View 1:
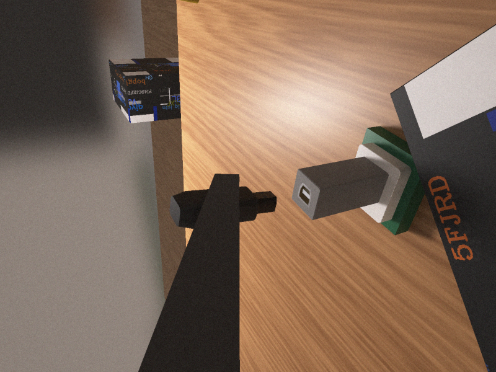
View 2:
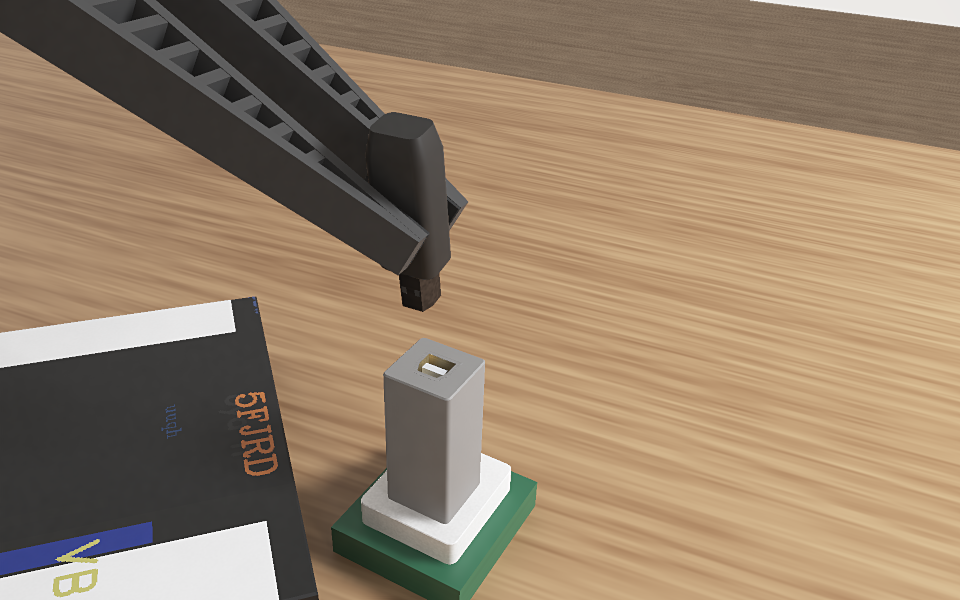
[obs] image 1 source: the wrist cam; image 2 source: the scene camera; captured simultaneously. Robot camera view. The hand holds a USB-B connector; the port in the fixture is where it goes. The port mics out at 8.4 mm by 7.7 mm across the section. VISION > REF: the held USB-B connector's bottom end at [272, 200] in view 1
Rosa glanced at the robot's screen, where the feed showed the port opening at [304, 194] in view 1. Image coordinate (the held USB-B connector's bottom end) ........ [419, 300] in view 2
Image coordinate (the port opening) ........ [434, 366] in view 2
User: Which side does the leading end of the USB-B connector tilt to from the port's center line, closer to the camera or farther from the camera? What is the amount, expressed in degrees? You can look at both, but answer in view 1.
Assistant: farther, 5°

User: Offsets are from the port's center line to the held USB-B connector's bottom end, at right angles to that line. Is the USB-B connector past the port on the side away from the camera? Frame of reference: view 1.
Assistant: No

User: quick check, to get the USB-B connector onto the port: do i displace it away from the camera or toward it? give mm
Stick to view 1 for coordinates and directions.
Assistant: away from the camera, 3.9 mm

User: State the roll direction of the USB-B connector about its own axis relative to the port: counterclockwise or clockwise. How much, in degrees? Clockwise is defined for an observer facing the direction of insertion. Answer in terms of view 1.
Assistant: counterclockwise, 4°

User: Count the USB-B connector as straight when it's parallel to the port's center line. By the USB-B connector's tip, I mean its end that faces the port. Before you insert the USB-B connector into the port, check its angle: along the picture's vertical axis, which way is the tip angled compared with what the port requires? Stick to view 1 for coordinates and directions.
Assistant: Down

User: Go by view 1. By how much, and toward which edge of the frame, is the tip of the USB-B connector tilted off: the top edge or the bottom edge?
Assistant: 5° toward the bottom edge
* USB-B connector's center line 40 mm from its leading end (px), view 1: [192, 209]
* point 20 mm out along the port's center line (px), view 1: [270, 202]
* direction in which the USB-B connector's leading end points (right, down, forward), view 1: [0.86, -0.07, 0.50]
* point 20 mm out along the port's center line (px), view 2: [435, 302]
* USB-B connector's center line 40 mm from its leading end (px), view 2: [404, 157]
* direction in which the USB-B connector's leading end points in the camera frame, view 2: [0.03, 0.77, 0.64]
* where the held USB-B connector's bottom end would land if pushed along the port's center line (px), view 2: [420, 369]
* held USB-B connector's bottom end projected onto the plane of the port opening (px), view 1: [308, 192]

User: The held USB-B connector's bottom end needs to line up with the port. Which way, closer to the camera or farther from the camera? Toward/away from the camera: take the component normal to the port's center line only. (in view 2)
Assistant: farther

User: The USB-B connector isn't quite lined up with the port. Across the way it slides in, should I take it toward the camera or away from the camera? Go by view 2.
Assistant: away
